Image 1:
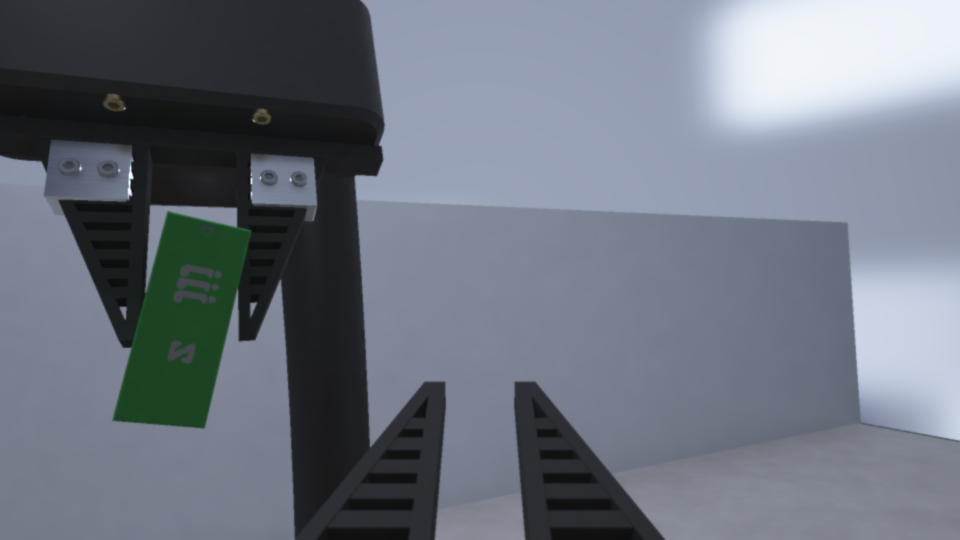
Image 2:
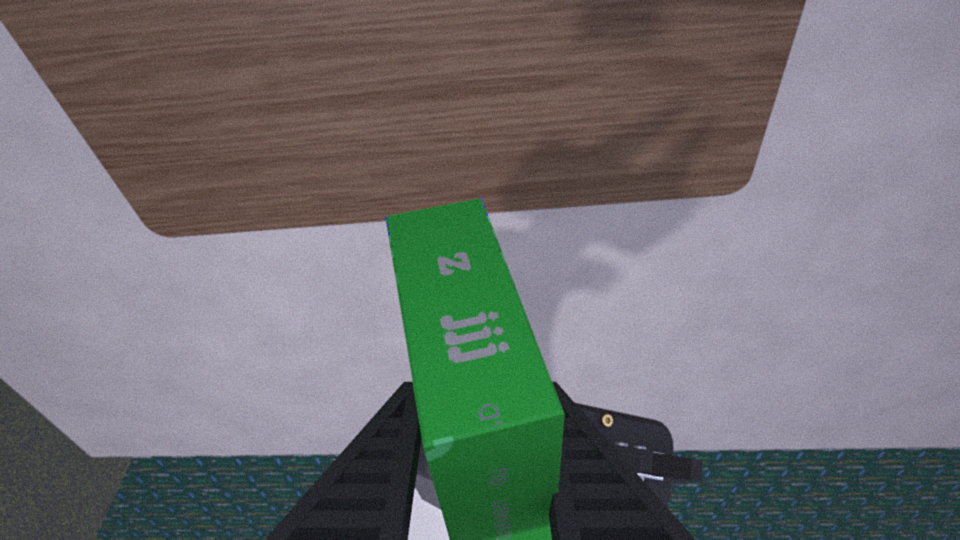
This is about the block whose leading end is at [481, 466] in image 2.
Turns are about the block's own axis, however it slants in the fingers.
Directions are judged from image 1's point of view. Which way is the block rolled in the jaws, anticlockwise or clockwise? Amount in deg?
13° clockwise
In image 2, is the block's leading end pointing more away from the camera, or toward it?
Away
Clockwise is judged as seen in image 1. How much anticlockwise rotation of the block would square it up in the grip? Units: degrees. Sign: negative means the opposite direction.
13
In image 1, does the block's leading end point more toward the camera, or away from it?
Toward
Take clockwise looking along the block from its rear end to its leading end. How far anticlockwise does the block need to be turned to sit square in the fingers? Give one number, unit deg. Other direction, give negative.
-13
